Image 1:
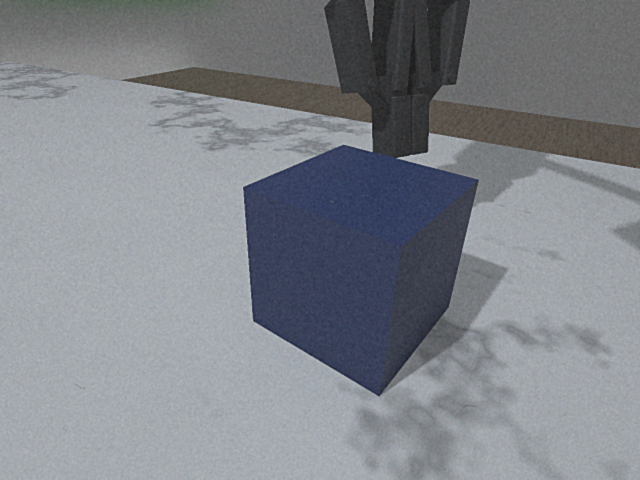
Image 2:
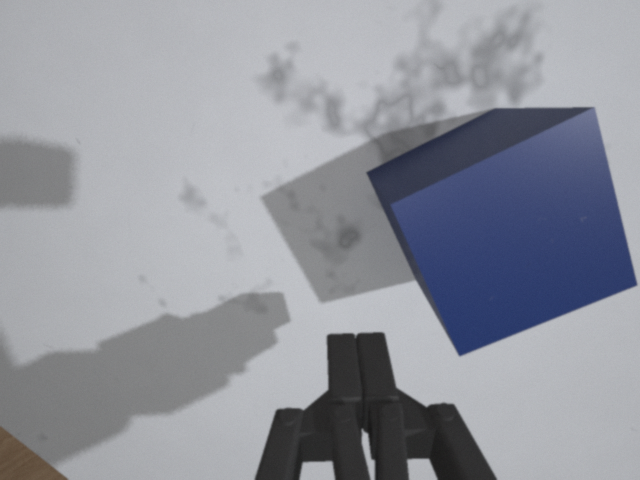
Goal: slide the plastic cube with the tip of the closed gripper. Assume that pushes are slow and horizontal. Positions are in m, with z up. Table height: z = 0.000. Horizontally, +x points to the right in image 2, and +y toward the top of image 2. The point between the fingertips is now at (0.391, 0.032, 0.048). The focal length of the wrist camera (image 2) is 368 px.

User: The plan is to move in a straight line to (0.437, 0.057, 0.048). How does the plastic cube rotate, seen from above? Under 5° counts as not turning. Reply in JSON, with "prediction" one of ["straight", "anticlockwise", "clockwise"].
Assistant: {"prediction": "anticlockwise"}
